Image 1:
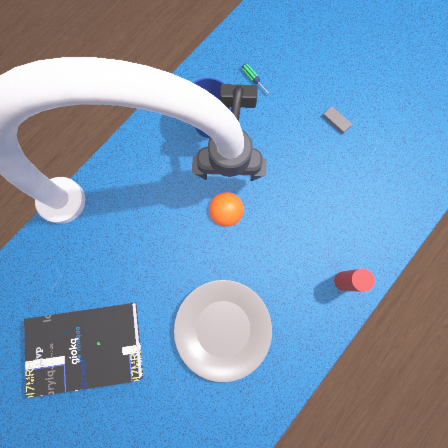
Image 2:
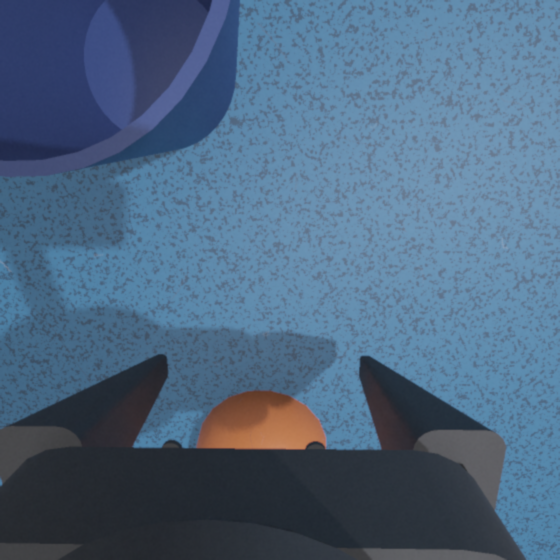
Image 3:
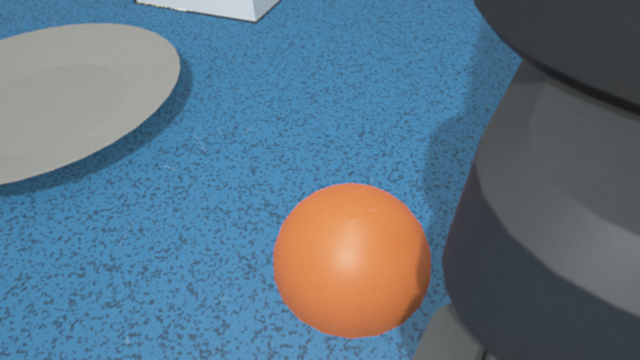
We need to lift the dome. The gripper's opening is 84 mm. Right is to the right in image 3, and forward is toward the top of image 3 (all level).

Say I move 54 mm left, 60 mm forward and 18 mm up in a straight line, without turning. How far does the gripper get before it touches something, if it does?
All the way
